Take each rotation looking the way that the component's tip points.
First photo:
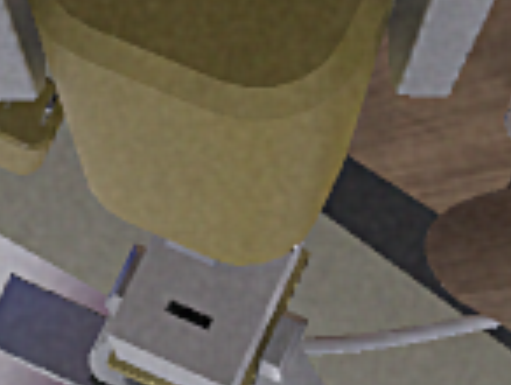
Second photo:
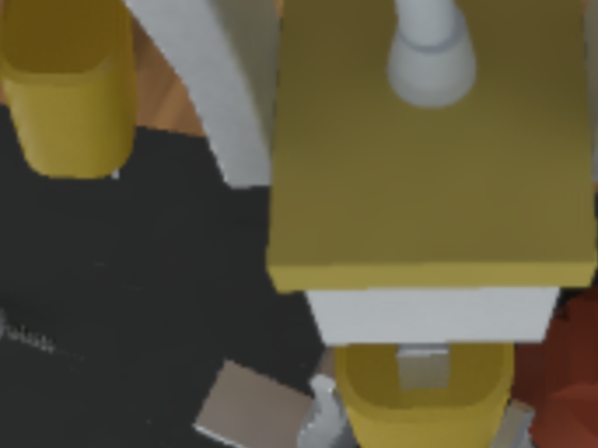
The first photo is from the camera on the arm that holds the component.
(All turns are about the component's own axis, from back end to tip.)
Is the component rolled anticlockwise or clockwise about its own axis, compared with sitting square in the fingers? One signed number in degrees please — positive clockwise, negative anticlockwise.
+25.5
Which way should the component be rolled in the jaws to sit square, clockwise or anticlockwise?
anticlockwise
